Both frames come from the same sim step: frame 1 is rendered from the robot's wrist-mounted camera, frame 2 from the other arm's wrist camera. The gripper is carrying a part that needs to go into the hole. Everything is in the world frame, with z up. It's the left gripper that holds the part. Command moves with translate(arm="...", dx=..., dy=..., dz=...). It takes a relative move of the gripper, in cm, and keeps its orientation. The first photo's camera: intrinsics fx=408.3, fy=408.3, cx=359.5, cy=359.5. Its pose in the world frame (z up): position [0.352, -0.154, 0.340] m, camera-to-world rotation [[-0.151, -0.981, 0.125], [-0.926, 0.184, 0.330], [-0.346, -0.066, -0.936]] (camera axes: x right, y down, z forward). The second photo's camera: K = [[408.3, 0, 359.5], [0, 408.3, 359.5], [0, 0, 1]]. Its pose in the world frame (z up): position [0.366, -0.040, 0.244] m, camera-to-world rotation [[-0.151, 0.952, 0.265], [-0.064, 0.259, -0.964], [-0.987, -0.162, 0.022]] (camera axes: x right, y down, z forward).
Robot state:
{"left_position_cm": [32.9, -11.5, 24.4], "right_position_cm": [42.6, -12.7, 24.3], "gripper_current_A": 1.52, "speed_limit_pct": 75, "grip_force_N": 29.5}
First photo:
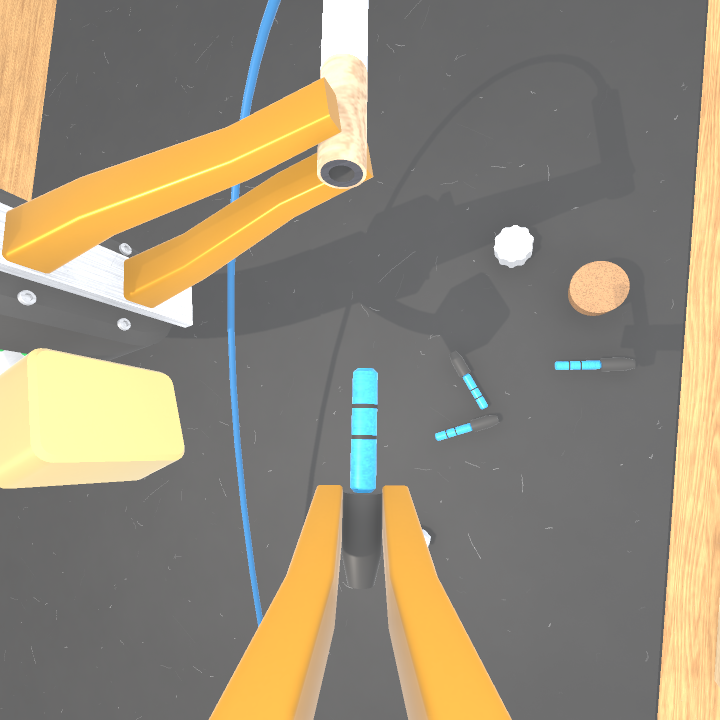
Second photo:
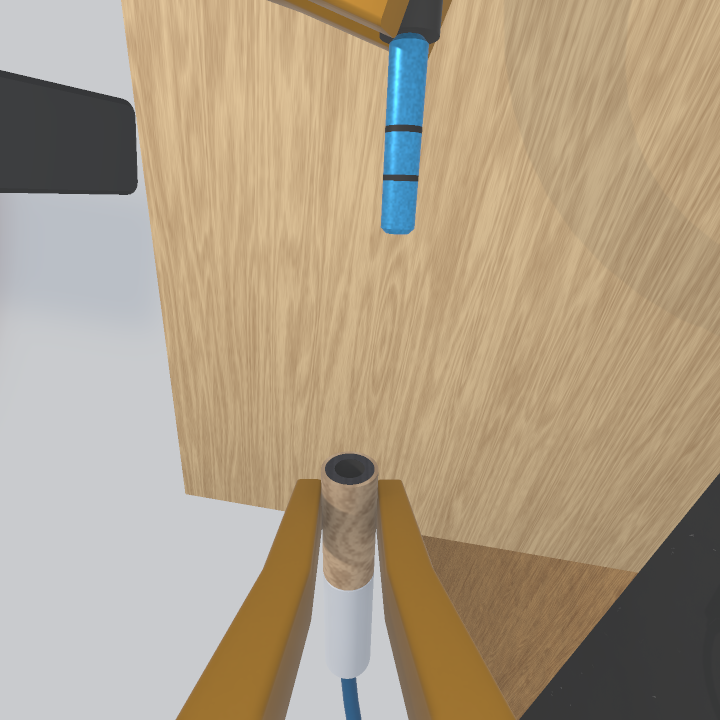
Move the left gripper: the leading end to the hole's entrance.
translate(arm="left", dx=5.2, dy=-0.2, dz=0.2)
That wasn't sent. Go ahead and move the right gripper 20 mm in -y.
translate(arm="right", dx=0.0, dy=-2.0, dz=0.0)
